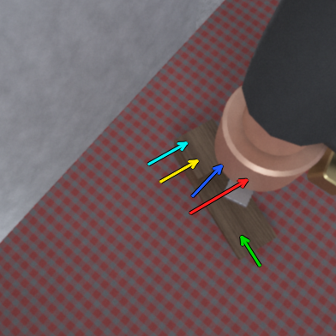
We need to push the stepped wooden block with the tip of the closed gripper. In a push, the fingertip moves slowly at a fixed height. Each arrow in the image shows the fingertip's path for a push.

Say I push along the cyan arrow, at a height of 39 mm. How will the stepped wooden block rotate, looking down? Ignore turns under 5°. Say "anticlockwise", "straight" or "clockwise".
clockwise
